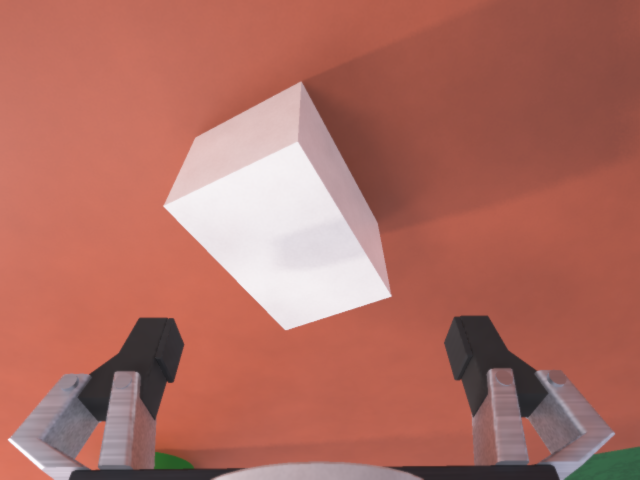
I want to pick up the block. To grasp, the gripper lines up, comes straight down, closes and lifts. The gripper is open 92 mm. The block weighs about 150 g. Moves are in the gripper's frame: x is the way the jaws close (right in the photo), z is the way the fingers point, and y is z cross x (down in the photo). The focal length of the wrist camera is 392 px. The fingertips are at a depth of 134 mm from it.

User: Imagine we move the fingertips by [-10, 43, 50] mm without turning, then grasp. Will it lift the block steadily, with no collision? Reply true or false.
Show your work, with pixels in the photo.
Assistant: Open fingertips: [204, 297] and [385, 296]
Their height above the table: 15 mm
Way in: clear.
Between the pads: nothing. They close 6 mm to the side of it.
Answer: false
